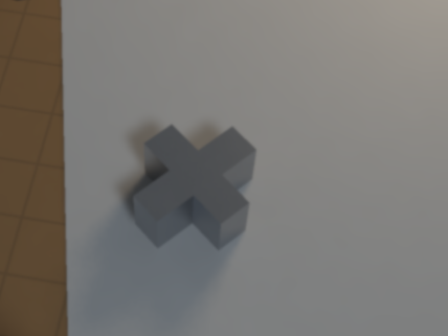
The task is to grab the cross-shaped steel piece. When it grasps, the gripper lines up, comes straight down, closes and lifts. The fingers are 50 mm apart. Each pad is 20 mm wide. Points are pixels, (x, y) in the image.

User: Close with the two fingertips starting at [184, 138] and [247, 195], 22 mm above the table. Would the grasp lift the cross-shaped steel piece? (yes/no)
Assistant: no
